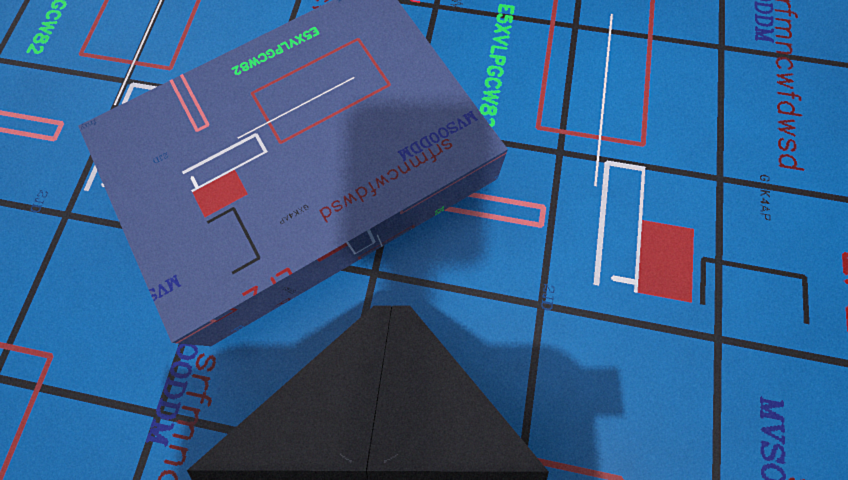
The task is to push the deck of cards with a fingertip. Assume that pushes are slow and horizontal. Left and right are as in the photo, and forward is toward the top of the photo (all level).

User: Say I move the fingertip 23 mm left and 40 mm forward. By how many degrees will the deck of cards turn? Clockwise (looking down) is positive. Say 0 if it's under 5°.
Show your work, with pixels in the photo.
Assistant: The push goes from (393, 318) to (311, 174).
In the photo, it goes mostly up.
The center of mass is at (299, 153). Projected to the push's height, it's at (295, 147).
The push's line passes through the center of mass.
Pushing up, through the center of mass, slides it with almost no turn.
Answer: 0
